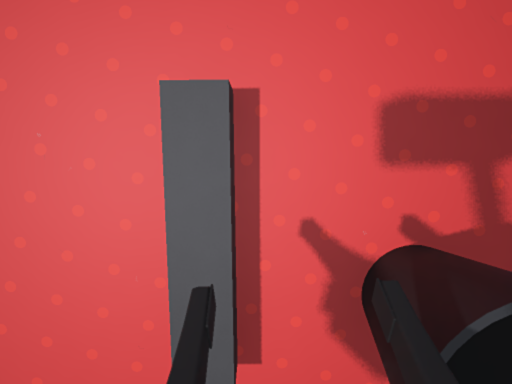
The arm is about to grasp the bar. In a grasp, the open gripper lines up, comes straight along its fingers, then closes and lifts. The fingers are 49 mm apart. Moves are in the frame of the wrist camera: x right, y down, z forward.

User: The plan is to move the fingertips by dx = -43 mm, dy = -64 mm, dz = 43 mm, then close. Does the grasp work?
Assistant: No.

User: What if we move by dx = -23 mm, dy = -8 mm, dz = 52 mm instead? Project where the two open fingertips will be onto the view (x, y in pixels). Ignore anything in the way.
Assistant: (178, 243) and (285, 239)

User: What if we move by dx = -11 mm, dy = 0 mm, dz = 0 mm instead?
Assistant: (177, 295) and (336, 289)
